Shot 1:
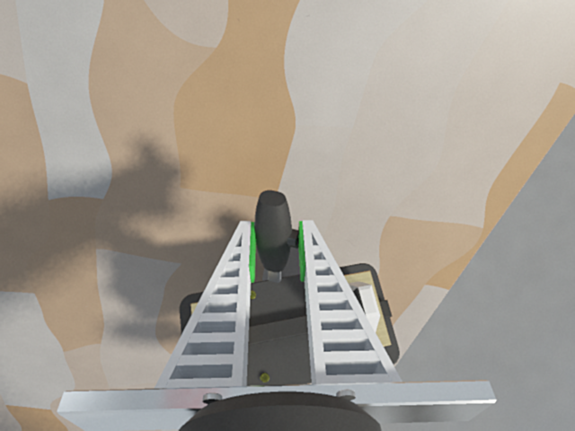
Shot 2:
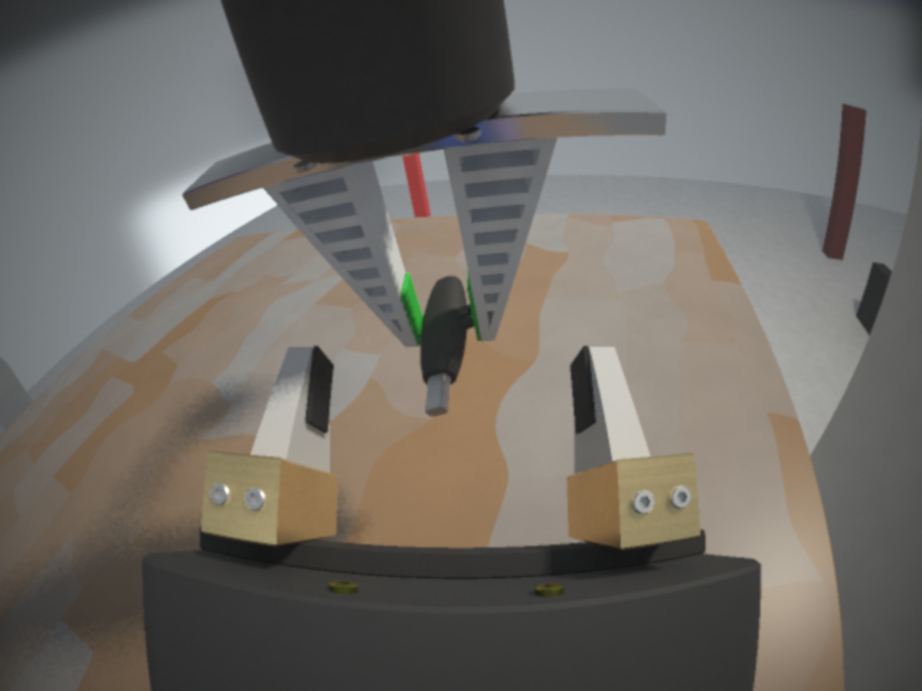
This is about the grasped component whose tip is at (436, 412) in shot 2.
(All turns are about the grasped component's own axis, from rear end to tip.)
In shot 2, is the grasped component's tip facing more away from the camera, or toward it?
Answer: toward
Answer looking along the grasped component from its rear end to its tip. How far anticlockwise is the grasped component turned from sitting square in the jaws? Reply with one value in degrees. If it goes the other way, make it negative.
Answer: -19
